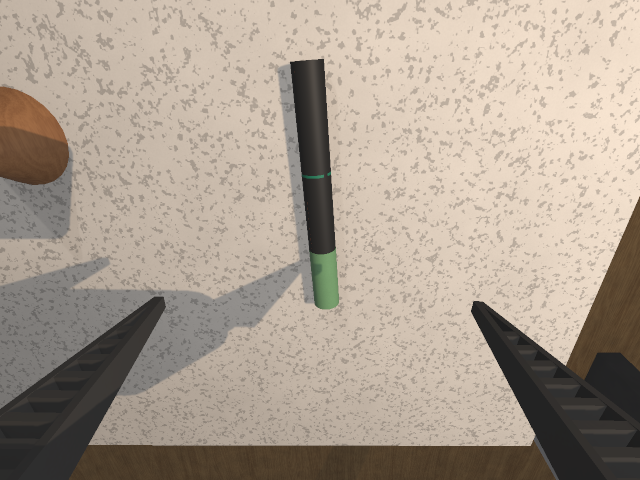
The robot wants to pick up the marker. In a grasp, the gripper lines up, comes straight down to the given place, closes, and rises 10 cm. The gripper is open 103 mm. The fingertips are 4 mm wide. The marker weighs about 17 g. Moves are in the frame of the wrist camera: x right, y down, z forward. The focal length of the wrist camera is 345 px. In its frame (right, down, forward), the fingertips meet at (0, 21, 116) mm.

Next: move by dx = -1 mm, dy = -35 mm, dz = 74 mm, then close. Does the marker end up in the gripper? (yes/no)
no

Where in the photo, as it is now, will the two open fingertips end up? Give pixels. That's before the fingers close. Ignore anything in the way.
(223, 214) and (410, 217)

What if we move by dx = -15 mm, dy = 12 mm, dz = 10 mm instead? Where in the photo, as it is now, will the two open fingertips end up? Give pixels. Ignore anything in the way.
(135, 329) and (418, 333)

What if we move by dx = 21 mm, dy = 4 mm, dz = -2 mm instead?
(227, 315) and (538, 319)

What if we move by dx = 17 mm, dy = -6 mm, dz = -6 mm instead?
(210, 285) and (534, 290)

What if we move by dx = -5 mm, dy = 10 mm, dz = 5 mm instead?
(155, 328) and (450, 332)

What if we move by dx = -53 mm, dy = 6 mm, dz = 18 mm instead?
(48, 307) and (314, 311)

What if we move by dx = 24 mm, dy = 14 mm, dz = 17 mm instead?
(247, 329) and (515, 333)

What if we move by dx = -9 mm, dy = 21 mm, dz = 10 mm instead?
(151, 355) and (433, 359)
